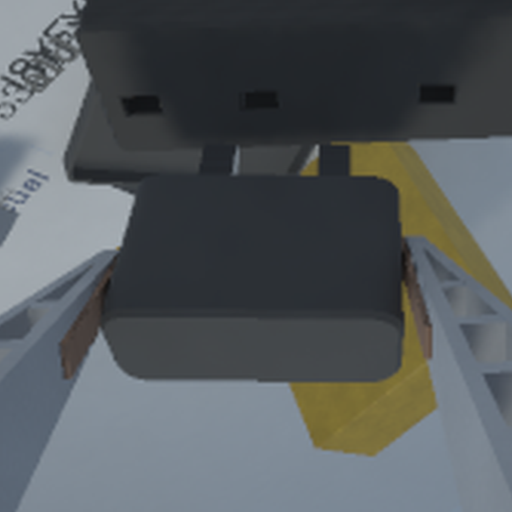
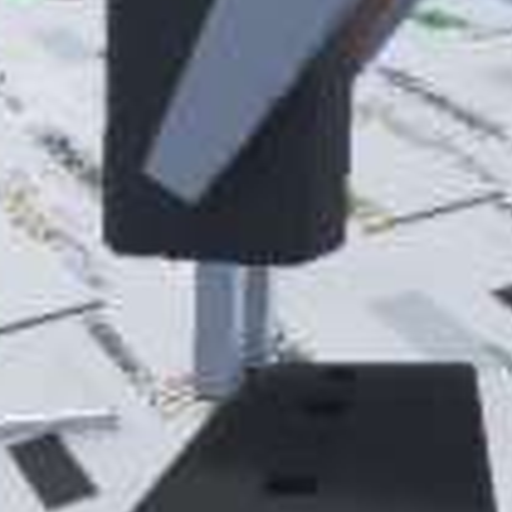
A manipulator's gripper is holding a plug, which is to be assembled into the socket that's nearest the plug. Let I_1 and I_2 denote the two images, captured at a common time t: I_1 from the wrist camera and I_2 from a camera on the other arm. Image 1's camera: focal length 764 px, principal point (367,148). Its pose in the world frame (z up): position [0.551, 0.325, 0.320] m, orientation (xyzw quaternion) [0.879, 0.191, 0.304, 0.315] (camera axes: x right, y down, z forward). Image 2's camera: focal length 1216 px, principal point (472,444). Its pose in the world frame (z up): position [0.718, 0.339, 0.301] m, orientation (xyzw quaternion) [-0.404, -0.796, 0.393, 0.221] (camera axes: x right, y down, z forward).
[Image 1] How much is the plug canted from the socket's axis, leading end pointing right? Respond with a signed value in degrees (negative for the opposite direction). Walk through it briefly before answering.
Leading end at (279,150)
30 mm back along its center line: (263,278)
If it were straight, that would be at (273,284)
The difference has a component of 10.3 px left
At about 5.99 px/mm, that's 10.3 / 5.99 = 1.7 mm
Its back end leans asin(1.7 / 30) = 3° that way, so its leading end points right
Final answer: 3

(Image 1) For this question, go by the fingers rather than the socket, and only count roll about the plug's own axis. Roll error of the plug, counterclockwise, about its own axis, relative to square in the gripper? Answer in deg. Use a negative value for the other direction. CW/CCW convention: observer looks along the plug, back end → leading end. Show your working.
Across its leading end, its midline runs from (206,149) to (351,151)
Square in the fingers, that would run from (206,149) to (351,151)
So it's rolled about 0°
Final answer: 0

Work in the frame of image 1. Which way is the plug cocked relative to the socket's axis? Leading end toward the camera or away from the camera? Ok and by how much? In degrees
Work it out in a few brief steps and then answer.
If it were straight, the plug would be seen about 49° from end-on
It's seen about 46° from end-on
Its back end leans 49 - 46 = 3° toward the camera, so its leading end points away from the camera
Final answer: Away, 3°

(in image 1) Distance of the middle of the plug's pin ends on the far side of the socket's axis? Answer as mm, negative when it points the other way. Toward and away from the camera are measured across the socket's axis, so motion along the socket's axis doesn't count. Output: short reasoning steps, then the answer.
Image 1: leading end at (279,150), socket at (201,103)
Image 2: leading end at (236,381), socket at (333,386)
Let g be the gap along the axis, d the offset away from image 1's camera, and s the offset to the right in image 1
s ≈ 15.4 mm
In image 1 it looks 6.7 mm out along the axis: 0.72 g + 0.69 d - 0.05 s = 6.7
In image 2 it looks -11.2 mm across the axis (right is positive): -0.96 d - 0.28 s = -11.2
Solving: g = 3.5 mm, d = 7.2 mm
Final answer: 7.2
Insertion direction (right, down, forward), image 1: [-0.04, -0.75, 0.66]
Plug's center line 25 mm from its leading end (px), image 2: (243,163)
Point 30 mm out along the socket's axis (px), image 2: (328,148)
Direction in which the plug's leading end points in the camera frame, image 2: [-0.07, 0.98, 0.20]
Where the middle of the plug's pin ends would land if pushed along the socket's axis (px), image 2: (237,410)
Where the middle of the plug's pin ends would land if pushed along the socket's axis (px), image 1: (279,137)
